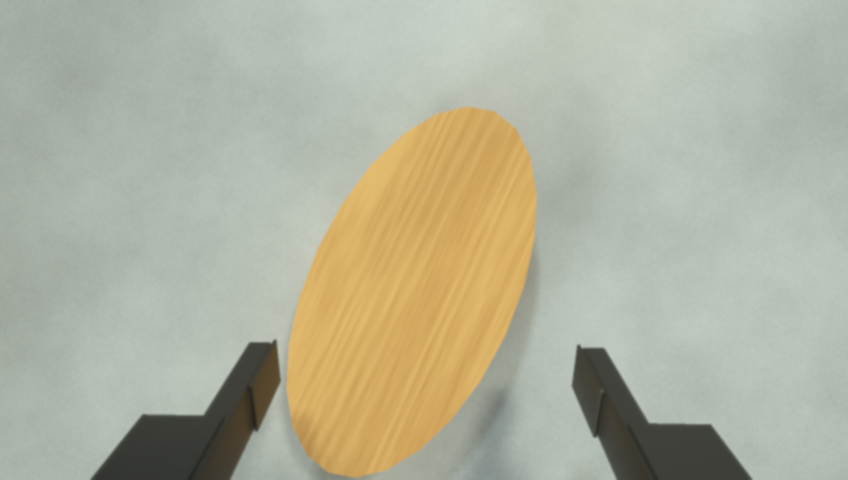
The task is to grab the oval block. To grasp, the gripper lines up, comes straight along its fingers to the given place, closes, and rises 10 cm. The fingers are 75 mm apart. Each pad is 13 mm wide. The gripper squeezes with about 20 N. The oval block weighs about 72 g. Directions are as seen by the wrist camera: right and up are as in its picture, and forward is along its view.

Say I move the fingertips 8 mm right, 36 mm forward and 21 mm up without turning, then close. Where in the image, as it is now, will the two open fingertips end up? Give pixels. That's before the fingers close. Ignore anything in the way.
(334, 268) and (565, 272)

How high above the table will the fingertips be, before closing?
7 mm

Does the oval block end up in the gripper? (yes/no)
no

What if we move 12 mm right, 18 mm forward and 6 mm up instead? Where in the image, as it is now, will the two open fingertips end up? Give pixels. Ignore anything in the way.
(339, 326) and (598, 330)

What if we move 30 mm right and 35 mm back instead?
(387, 405) and (793, 412)

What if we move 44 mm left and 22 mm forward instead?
(150, 343) and (402, 347)

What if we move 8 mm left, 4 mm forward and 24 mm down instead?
(253, 447) and (538, 452)

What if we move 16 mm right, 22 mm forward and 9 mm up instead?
(353, 311) and (605, 315)
